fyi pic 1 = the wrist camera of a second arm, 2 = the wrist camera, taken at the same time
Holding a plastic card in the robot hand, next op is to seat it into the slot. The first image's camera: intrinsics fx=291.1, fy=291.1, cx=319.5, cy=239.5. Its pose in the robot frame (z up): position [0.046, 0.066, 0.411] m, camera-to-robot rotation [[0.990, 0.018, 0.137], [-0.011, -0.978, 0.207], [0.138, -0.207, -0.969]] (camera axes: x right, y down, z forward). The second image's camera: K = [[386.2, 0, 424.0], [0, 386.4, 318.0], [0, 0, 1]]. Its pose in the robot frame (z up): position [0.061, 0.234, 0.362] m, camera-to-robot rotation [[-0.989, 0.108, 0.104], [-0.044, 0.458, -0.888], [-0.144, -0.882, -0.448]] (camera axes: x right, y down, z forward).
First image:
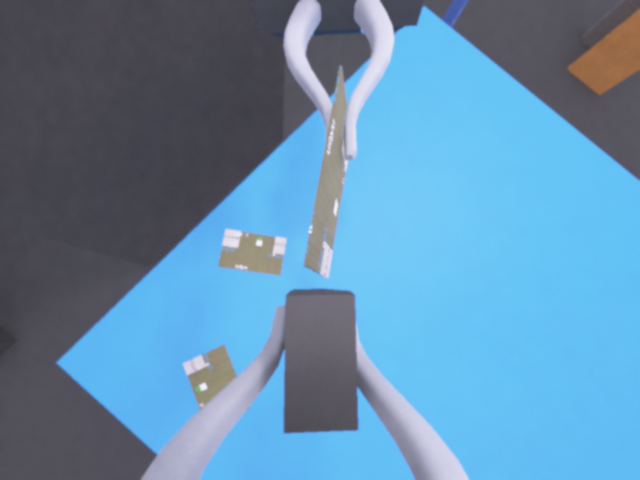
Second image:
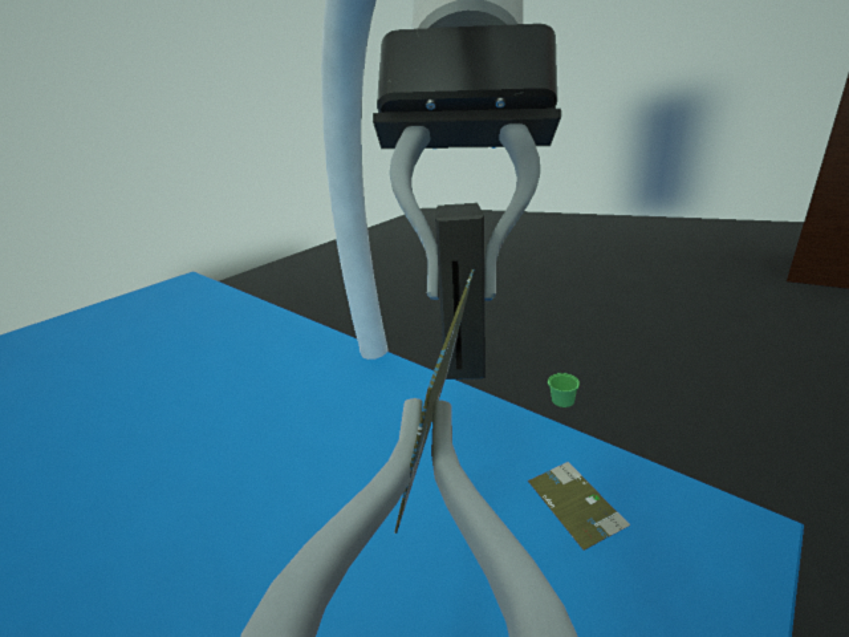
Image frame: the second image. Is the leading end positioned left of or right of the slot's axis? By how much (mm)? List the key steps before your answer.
Leading end at (459, 324), slot at (457, 318)
Gap along the axis ≈ 7.1 mm
Pushed straight in, it lands at (458, 317)
Its miss has a component of 1.3 px right
Scale that way ≈ 2.13 px/mm
Offset = 1.3 / 2.13 = 0.6 mm
Final answer: 0.6 mm right

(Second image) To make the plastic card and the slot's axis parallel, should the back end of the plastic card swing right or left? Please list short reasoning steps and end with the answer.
Leading end at (459, 324)
50 mm back along its center line: (437, 388)
If it were straight, that would be at (463, 387)
The difference has a component of 26.2 px left
At about 2.96 px/mm, that's 26.2 / 2.96 = 8.9 mm
Its back end leans asin(8.9 / 50) = 10° that way, so its leading end points right
Final answer: Right

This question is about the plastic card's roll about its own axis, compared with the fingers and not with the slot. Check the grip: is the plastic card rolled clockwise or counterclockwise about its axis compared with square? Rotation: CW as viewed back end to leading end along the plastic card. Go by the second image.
Clockwise

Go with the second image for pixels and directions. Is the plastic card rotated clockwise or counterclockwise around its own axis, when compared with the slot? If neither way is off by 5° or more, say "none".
Clockwise
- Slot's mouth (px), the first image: (319, 289)
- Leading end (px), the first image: (317, 273)
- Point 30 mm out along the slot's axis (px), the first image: (318, 224)
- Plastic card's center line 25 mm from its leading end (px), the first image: (327, 221)
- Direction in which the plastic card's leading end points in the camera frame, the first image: [-0.17, 0.97, -0.18]
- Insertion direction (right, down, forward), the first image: [0.00, 0.99, -0.16]
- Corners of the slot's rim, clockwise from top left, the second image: (451, 261), (458, 260), (462, 369), (456, 369)
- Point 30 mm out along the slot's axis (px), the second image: (459, 349)
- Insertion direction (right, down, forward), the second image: [0.05, -0.41, 0.91]
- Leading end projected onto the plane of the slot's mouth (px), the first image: (317, 289)

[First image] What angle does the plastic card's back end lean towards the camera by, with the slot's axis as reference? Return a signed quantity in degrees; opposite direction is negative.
-1
